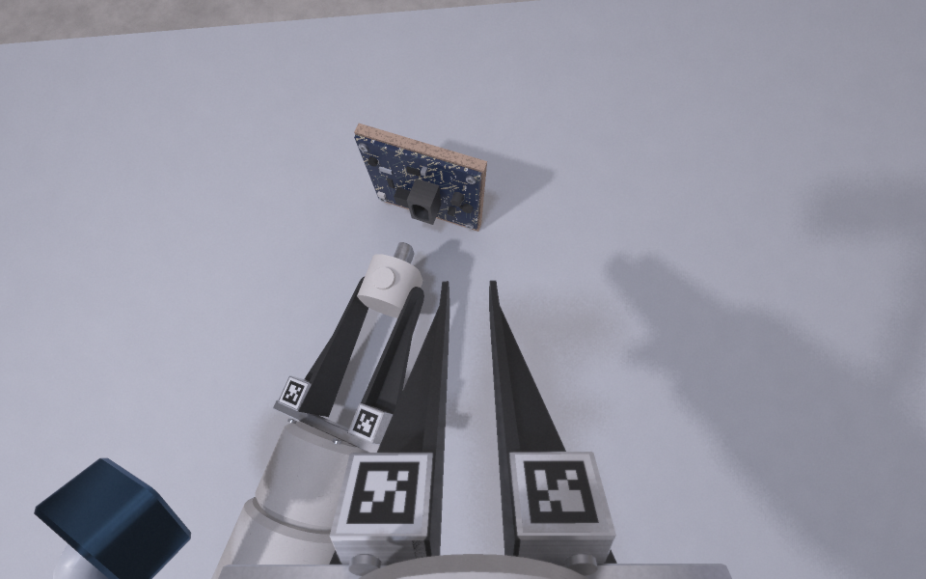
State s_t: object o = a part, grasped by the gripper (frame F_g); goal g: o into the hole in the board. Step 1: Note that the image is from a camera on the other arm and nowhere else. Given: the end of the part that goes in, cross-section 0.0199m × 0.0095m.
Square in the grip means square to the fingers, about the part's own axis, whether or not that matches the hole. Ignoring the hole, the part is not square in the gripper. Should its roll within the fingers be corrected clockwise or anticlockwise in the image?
Anticlockwise
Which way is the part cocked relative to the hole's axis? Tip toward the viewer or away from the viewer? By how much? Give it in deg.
0 deg
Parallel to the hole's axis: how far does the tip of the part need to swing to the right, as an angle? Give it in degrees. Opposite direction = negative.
+2
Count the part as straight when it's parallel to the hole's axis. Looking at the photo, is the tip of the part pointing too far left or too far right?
It's pointing too far left.
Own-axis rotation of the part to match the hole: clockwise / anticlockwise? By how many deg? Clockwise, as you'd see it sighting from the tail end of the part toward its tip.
Clockwise, 1 deg
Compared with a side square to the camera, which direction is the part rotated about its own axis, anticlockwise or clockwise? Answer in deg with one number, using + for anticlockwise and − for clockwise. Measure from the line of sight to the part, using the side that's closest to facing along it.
+15
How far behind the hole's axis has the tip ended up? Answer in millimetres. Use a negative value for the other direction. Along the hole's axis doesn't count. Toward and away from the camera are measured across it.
+2
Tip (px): (406, 248)
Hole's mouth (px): (420, 213)
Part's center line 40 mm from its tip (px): (385, 303)
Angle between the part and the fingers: 2 deg
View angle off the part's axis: 72 deg
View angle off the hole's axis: 67 deg
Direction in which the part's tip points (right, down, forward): [0.30, -0.92, 0.27]
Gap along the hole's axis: 26 mm
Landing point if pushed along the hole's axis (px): (420, 214)
